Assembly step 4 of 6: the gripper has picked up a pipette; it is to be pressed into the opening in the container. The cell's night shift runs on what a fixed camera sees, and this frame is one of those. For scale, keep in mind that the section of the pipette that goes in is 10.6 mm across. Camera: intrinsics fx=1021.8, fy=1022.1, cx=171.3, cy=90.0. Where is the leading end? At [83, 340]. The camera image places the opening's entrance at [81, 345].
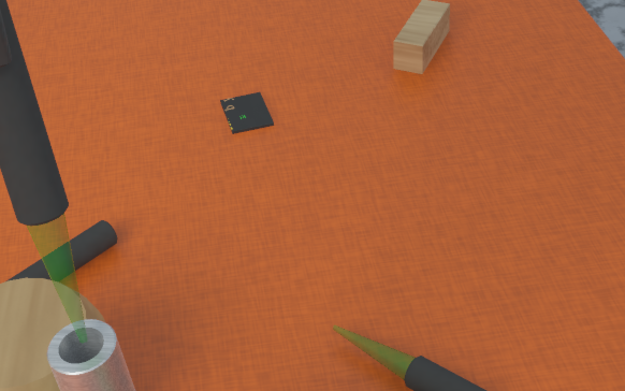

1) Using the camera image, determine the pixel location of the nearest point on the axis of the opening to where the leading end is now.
[79, 341]
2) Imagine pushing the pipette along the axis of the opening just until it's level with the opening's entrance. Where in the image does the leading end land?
[85, 344]
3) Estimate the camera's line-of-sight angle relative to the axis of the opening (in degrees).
46°
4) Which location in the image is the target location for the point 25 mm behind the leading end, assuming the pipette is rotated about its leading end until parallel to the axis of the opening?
[58, 274]
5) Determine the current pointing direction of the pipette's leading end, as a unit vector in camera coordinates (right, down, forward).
[0.24, 0.92, 0.30]
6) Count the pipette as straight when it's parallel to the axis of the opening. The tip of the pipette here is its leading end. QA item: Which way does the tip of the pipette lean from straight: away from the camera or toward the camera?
The tip leans 15° toward the camera.
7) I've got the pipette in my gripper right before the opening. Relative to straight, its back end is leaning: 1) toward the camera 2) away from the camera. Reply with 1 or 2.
2
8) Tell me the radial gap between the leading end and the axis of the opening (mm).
1 mm
